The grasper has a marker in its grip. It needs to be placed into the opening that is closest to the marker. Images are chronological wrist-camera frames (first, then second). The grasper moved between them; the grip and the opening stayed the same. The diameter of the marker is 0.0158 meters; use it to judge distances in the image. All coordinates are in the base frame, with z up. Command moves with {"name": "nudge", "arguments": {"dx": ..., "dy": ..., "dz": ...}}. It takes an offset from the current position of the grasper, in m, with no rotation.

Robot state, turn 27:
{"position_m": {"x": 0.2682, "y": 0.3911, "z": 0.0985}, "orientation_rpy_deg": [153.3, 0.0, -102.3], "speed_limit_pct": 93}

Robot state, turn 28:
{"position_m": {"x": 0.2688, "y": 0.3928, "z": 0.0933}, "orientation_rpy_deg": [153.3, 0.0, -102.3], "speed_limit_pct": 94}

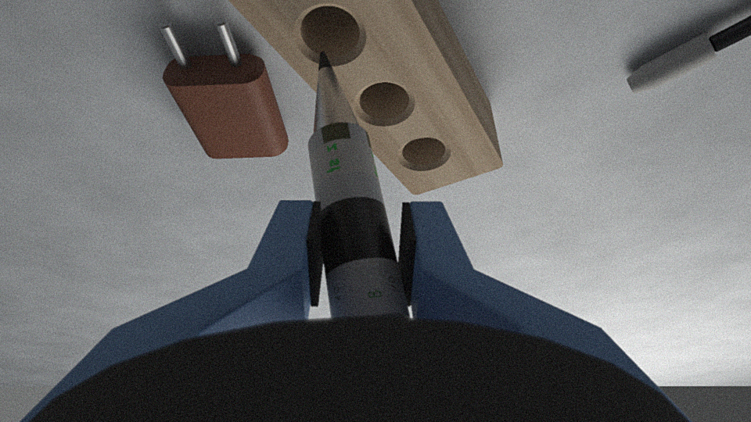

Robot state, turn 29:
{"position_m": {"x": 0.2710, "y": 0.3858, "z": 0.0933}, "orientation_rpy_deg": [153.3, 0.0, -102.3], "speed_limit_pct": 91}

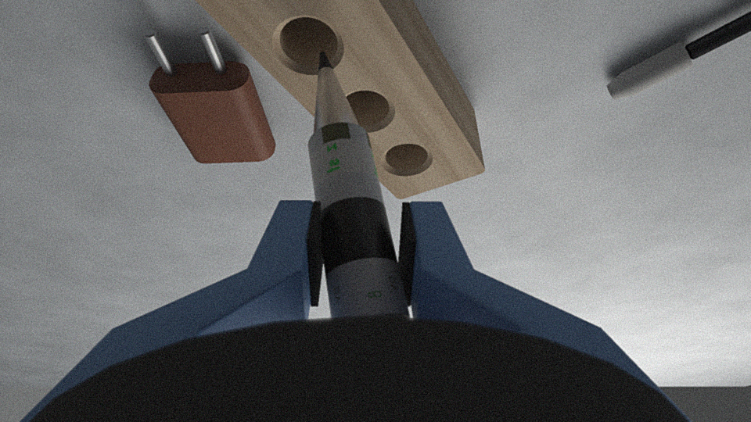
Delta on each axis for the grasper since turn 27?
{"x": 0.0028, "y": -0.0053, "z": -0.0052}
